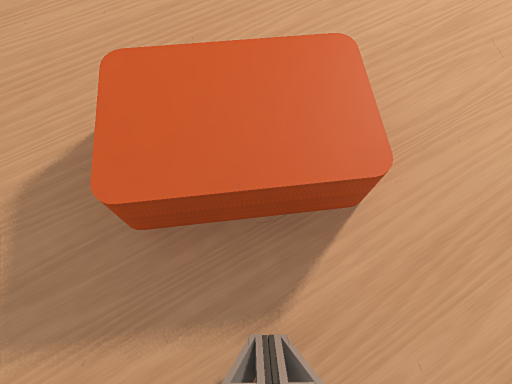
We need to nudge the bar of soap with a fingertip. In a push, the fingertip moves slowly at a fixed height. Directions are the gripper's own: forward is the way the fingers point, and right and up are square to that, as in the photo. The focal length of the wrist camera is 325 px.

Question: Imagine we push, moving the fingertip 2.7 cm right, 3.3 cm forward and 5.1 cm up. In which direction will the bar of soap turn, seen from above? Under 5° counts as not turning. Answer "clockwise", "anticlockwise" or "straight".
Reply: anticlockwise

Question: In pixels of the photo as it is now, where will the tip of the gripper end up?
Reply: (333, 175)

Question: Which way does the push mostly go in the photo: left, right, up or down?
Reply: up

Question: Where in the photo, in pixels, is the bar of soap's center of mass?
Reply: (239, 130)

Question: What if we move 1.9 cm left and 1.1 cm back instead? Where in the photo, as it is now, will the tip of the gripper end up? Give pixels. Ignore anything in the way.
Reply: (198, 383)
